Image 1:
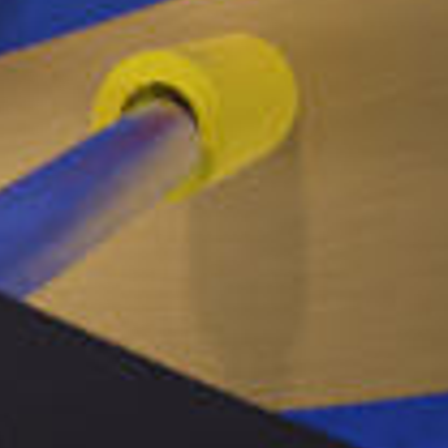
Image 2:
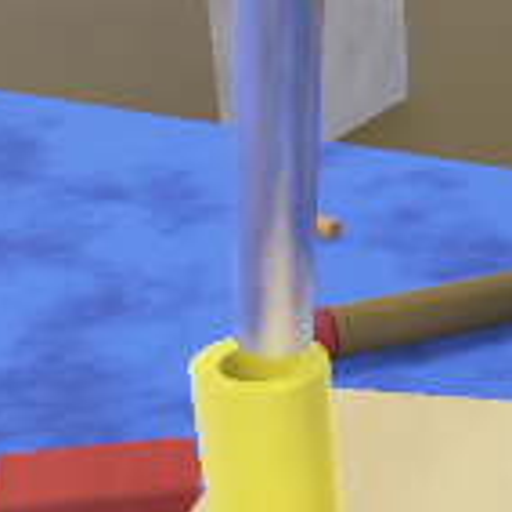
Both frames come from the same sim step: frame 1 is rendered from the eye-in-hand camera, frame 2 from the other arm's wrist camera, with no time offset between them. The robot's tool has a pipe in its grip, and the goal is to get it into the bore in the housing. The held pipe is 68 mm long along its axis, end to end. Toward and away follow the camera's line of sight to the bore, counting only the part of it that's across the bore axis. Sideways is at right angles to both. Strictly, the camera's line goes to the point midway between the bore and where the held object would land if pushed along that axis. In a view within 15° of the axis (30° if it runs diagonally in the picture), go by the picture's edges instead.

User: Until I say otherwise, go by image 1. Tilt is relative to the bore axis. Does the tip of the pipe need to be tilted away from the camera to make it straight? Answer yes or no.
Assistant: yes

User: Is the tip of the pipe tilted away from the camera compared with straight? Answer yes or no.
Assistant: no

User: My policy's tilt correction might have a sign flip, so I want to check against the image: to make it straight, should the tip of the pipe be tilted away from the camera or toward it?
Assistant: The tip should be tilted away from the camera.

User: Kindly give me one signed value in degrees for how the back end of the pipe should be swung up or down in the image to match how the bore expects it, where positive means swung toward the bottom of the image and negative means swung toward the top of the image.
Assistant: -8°

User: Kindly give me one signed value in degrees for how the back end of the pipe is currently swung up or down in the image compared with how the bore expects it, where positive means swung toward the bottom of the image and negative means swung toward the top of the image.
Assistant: +8°

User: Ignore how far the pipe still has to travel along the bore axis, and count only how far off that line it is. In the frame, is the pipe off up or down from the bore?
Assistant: down

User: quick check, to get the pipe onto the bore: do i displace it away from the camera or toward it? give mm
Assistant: away from the camera, 1 mm

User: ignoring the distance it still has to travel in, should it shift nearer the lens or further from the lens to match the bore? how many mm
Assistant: further from the lens, 1 mm

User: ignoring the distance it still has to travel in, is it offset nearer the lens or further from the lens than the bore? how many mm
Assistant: nearer the lens, 1 mm
